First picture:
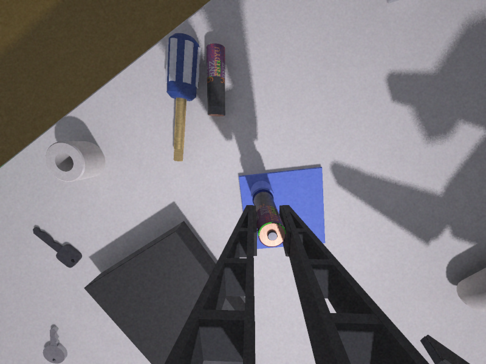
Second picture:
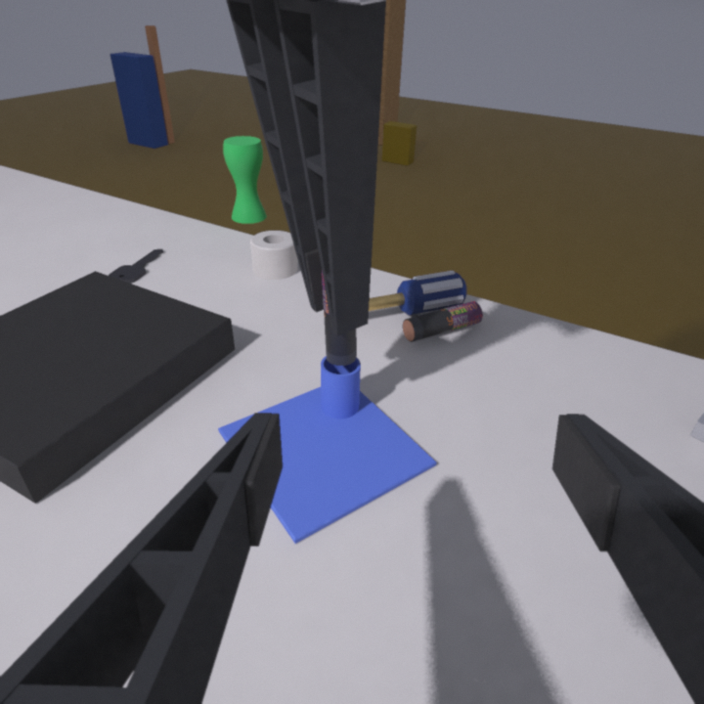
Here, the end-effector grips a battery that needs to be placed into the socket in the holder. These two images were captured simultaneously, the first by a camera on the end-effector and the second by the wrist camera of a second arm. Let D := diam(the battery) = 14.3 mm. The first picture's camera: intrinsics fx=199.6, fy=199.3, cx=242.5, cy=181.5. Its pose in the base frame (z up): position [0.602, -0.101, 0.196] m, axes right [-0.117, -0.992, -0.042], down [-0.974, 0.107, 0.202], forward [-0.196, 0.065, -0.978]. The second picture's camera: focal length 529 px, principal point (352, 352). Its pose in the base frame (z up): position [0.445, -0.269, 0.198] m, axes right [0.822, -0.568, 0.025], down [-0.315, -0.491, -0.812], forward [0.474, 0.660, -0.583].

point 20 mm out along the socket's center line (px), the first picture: (264, 208)
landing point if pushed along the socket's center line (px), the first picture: (262, 199)
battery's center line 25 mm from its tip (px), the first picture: (266, 214)
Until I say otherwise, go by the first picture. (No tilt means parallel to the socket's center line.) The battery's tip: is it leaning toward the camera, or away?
toward
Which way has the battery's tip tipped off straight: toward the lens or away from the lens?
Toward the lens, by 3°.
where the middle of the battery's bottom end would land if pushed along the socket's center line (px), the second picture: (341, 363)
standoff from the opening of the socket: 4.1 mm
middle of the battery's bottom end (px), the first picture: (263, 200)
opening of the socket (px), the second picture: (340, 363)
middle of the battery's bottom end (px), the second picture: (341, 356)
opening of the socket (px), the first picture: (263, 199)
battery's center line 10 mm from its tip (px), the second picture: (340, 339)
